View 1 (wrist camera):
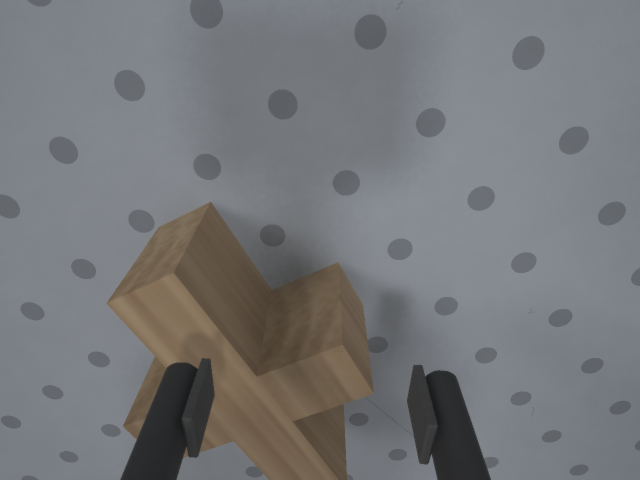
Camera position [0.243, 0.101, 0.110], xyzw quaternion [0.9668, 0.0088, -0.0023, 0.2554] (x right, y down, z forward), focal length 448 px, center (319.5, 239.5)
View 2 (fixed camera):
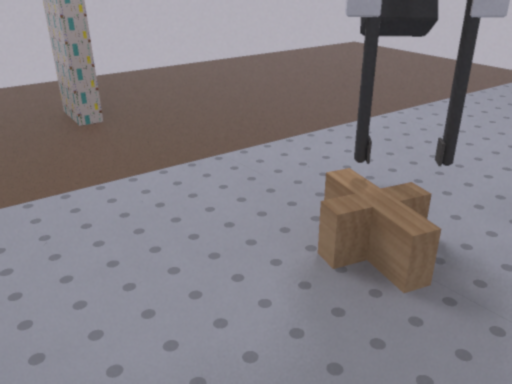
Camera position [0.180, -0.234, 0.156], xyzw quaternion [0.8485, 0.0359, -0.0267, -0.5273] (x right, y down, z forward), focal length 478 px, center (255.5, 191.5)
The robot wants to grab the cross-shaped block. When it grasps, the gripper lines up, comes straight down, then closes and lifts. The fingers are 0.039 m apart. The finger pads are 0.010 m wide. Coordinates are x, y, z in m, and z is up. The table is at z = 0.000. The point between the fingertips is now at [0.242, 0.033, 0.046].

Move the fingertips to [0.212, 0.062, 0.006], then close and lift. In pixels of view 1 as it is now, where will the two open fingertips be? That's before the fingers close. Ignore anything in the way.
[114, 164] and [274, 169]

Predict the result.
The fingers miss it, and close on air.

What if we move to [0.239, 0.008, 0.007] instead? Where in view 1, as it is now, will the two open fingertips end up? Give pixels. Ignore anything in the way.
[241, 337] and [369, 341]
